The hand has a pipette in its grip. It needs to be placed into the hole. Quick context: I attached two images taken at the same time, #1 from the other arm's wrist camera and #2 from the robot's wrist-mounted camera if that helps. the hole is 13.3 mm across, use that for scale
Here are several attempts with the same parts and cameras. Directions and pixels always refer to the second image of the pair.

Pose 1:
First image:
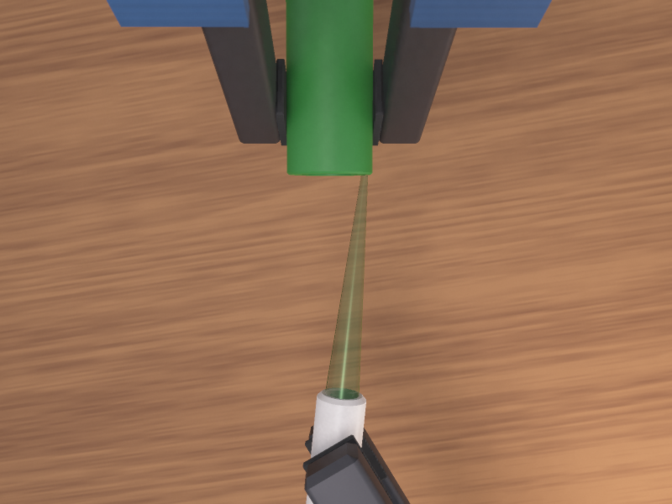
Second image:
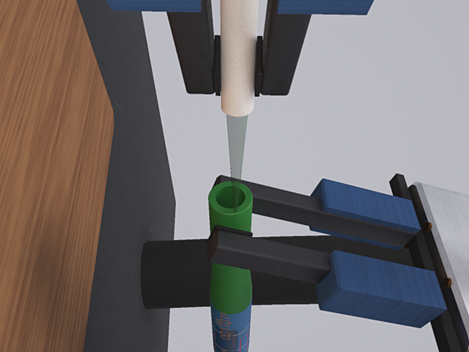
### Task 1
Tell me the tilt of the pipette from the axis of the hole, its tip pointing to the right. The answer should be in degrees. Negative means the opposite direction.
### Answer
-0.5
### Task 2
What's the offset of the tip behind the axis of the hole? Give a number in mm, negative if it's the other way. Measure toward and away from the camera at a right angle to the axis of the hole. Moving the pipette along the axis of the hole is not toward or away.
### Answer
-8.1
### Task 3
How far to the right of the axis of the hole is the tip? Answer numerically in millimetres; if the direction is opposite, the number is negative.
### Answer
+2.2
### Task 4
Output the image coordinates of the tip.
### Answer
(235, 210)
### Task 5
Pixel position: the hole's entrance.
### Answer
(230, 197)
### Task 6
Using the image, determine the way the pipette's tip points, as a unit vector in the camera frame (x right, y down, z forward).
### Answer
[-0.01, 0.76, 0.65]

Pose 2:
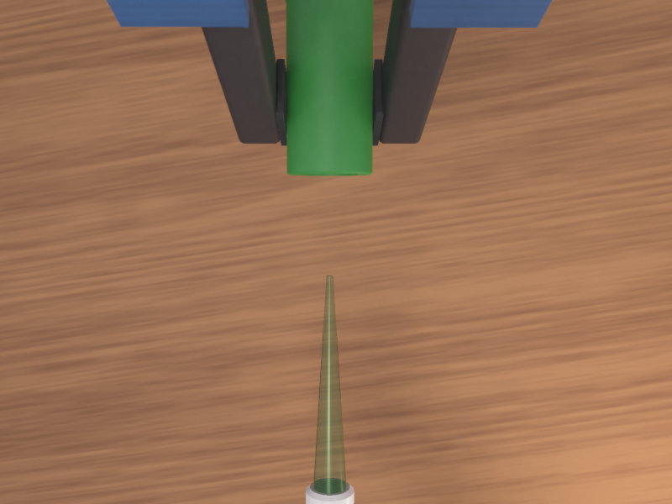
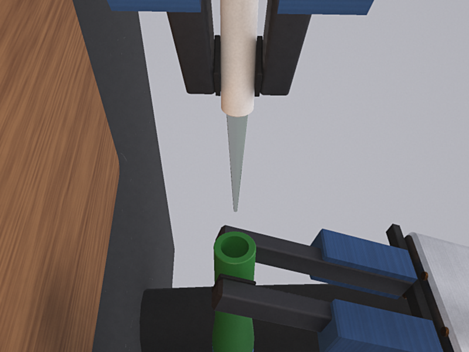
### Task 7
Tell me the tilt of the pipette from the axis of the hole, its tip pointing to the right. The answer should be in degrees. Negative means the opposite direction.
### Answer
0.0
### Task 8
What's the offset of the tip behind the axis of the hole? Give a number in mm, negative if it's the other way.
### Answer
0.0
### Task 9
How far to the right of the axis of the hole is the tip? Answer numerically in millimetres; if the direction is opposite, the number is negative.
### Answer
0.0
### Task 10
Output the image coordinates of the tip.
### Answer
(235, 210)
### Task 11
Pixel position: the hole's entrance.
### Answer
(234, 246)
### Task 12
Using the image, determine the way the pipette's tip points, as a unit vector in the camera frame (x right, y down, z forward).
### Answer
[-0.01, 0.76, 0.65]
